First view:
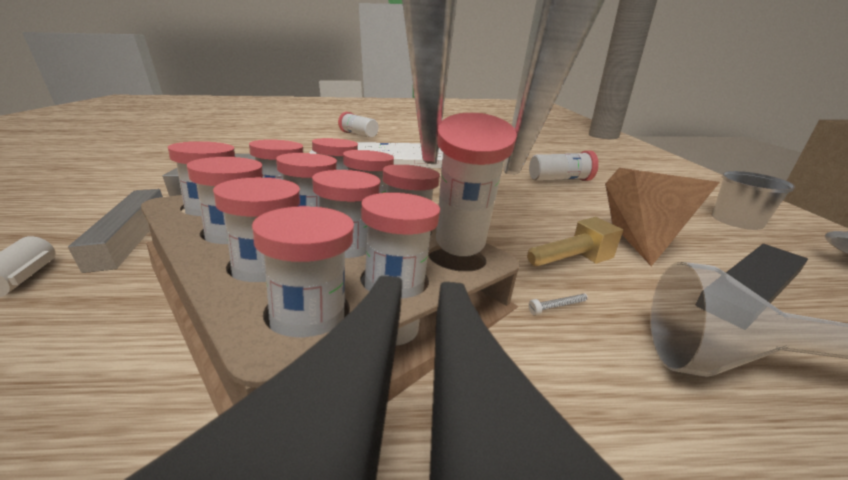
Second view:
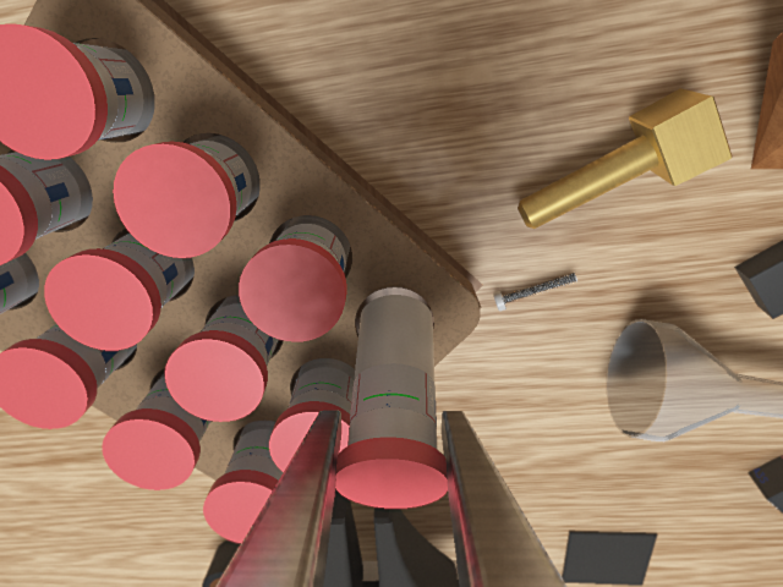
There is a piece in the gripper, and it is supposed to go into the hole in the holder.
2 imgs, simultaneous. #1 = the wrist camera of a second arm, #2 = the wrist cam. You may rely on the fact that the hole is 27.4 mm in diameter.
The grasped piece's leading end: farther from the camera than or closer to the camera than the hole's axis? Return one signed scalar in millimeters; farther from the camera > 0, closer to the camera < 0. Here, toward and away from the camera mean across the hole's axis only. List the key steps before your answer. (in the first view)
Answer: The first view: tip at x=460, y=239, hole at x=457, y=256
The second view: tip at x=396, y=317, hole at x=394, y=324
Let g be the gap along the axis, d the offset away from the first view's camera, and s the offset to the right in the first view
s ≈ 0.3 mm
In the first view it looks 8.6 mm out along the axis: 0.9 g + 0.44 d = 8.6
In the second view it looks -2.0 mm out along the axis: 0.46 g - 0.89 d + 0.07 s = -2.0
Solving: g = 6.7 mm, d = 5.8 mm
=> +5.8
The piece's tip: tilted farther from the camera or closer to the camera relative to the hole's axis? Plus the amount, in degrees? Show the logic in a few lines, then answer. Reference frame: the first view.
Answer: If it were straight, the piece would be seen about 67° from end-on
It's seen about 45° from end-on
Its back end leans 67 - 45 = 22° closer to the camera, so its tip points farther from the camera
=> Farther, 22°
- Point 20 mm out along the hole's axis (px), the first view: x=463, y=216
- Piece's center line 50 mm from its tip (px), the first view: x=475, y=144
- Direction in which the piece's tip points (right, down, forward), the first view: [-0.03, 0.70, 0.71]
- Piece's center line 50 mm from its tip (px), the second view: x=391, y=463
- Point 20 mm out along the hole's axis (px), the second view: x=394, y=353
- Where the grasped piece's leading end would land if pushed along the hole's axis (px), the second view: x=396, y=308
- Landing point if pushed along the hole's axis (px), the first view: x=458, y=251
